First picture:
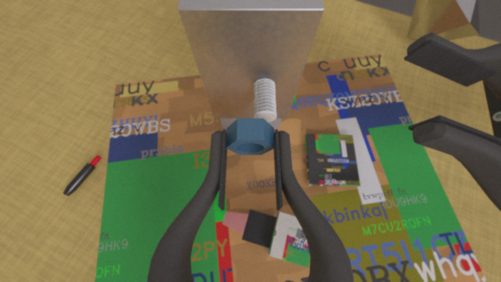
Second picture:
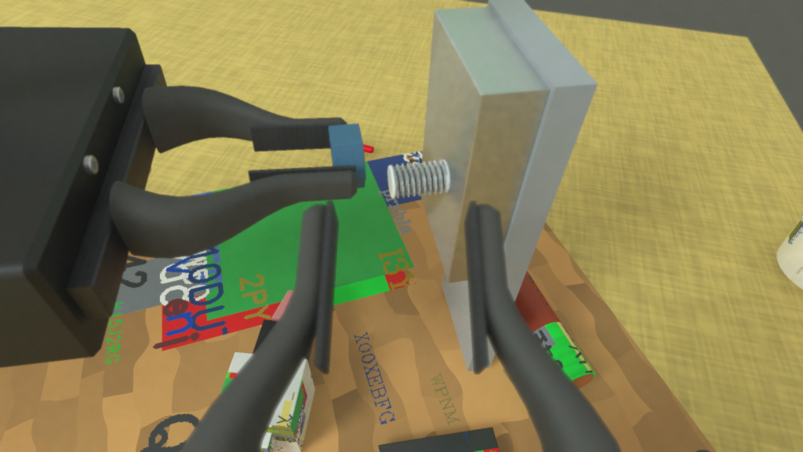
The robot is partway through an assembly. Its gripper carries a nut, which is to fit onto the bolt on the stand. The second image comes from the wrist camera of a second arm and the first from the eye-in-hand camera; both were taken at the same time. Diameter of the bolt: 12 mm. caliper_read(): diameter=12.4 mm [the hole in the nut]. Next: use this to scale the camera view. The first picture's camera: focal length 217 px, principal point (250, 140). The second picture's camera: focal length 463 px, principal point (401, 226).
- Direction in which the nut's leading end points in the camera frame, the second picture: [0.98, -0.12, 0.15]
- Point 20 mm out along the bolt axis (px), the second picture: (332, 188)
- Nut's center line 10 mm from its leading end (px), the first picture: (250, 147)
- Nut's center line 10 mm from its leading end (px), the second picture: (332, 158)
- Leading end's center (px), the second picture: (362, 156)
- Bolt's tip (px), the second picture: (390, 182)
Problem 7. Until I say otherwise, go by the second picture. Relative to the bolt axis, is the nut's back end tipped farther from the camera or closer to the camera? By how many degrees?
0 degrees
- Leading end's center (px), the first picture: (250, 127)
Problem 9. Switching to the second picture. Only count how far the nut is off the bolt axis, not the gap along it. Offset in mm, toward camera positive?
-1 mm
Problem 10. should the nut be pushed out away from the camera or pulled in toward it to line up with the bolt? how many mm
pulled in toward the camera, 1 mm
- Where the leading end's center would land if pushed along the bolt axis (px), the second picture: (386, 153)
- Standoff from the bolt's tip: 9 mm
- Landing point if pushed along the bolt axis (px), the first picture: (250, 111)
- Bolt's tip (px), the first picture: (265, 117)
